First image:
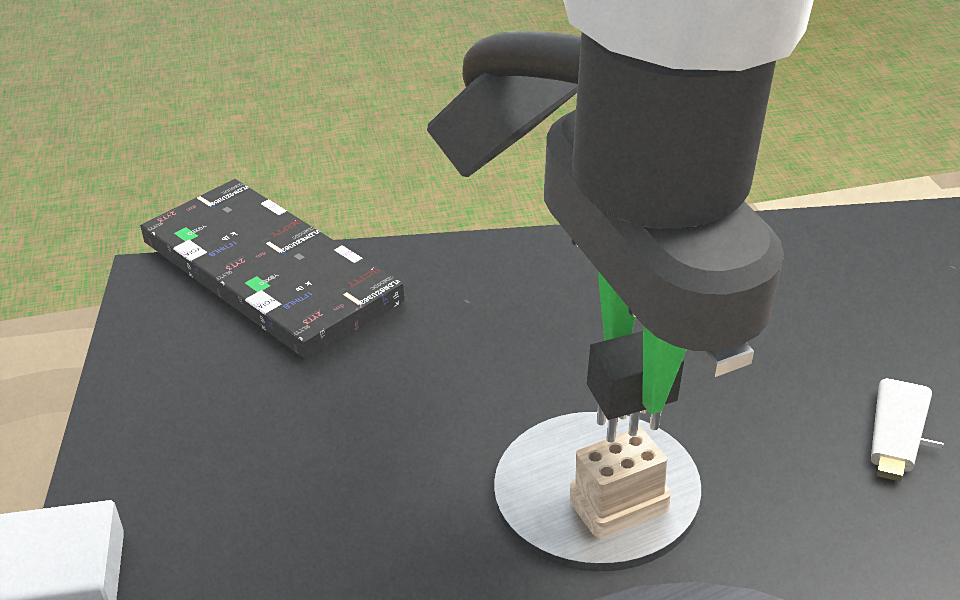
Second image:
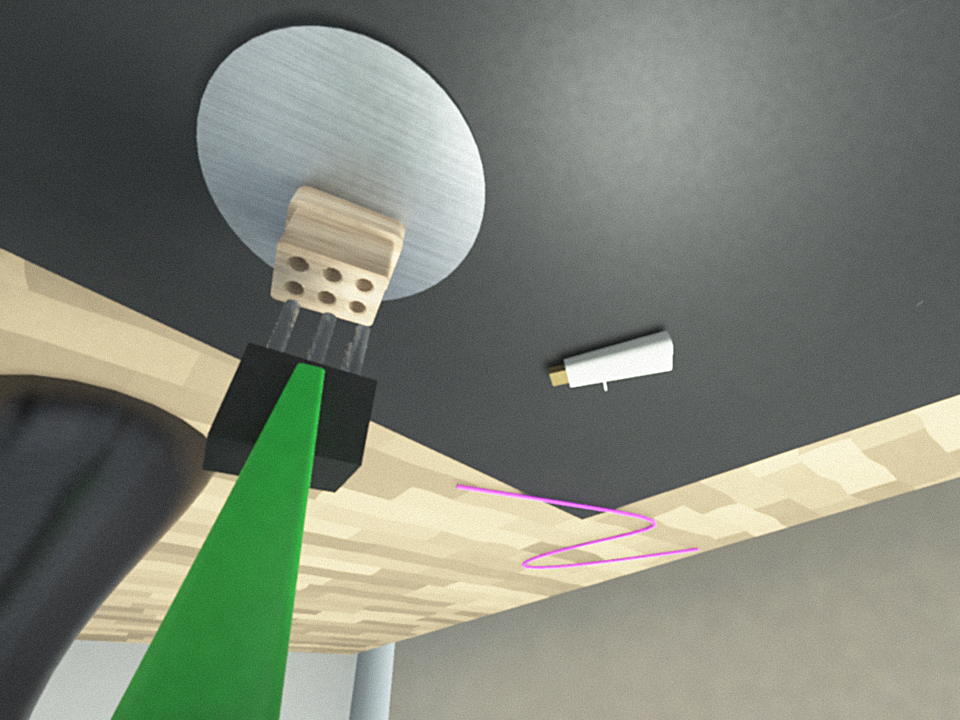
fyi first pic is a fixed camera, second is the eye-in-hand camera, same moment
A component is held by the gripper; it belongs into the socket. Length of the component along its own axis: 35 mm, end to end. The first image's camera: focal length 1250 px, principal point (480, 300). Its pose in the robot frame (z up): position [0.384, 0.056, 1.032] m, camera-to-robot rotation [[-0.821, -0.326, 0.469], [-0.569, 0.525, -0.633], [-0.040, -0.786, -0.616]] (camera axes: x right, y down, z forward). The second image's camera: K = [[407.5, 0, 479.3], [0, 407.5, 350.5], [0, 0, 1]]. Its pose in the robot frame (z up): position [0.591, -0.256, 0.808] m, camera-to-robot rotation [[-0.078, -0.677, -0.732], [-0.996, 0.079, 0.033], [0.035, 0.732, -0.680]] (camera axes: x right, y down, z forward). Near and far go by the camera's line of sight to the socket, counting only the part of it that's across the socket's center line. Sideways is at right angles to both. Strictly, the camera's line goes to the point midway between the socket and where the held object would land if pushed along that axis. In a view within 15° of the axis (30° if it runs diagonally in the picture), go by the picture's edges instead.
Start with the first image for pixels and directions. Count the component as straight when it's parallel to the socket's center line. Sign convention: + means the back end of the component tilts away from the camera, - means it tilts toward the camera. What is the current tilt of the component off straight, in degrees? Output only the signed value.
-4.6

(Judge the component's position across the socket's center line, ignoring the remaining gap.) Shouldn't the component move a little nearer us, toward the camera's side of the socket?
Yes

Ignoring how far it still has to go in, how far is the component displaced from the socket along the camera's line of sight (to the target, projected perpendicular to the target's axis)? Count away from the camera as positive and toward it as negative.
+1.2 mm

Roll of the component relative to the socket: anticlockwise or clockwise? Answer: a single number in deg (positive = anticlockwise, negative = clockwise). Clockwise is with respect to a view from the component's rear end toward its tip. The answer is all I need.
-5.7

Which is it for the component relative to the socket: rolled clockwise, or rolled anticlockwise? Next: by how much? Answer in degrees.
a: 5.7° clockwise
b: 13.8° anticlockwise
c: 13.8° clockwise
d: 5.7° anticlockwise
a

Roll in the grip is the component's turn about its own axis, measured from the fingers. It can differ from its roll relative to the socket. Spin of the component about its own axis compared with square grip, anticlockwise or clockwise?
Clockwise

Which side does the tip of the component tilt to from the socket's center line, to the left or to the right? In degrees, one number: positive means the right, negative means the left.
-3.2

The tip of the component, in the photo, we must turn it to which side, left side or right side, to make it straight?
right
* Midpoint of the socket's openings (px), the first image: (621, 455)
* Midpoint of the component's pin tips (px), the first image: (627, 424)
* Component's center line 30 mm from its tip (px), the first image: (635, 362)
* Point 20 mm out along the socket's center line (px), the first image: (623, 412)
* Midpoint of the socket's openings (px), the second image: (328, 287)
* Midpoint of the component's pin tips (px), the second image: (324, 326)
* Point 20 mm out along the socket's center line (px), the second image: (309, 343)
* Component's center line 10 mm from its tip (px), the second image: (314, 360)
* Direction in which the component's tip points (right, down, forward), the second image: [0.00, -0.79, 0.61]
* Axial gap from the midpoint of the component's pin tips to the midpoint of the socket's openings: 13.7 mm
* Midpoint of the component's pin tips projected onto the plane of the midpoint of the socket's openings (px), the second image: (336, 290)
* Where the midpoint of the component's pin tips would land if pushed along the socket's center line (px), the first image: (626, 453)

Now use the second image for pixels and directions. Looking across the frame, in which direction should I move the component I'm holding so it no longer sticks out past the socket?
To the left.
